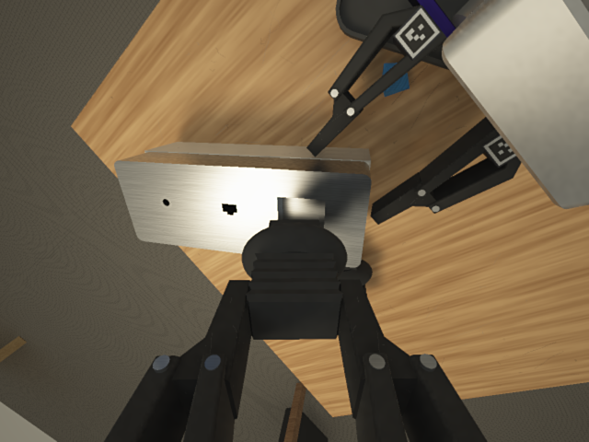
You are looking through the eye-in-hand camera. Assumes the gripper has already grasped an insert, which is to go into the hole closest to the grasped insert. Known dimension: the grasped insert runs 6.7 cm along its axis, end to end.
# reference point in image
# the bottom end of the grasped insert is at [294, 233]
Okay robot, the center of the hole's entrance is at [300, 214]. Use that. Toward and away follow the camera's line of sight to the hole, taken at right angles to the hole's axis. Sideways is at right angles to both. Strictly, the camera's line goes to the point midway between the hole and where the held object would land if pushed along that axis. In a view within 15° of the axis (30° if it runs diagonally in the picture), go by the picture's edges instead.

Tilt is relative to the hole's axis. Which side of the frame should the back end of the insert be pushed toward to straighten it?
Left
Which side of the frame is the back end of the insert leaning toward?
Right
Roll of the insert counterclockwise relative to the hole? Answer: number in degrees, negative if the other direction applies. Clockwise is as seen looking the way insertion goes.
0
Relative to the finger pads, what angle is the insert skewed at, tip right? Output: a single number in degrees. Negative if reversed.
0
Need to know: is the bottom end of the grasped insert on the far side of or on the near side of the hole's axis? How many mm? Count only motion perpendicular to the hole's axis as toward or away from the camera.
4.8 mm to the far side
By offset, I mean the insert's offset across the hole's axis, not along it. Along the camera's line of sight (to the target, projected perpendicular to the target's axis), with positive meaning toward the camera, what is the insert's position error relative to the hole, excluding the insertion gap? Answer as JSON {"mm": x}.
{"mm": -4.8}
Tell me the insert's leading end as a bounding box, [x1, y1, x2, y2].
[270, 219, 317, 246]
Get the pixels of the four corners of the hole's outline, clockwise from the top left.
[276, 196], [325, 200], [323, 232], [277, 227]
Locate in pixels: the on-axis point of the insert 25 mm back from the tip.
[294, 257]
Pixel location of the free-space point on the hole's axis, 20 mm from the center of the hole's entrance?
[294, 228]
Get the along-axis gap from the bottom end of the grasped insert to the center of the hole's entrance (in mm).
18.0
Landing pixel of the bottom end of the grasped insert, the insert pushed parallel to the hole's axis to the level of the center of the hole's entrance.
[299, 221]
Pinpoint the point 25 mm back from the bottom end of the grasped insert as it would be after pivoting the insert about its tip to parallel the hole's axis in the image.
[284, 255]
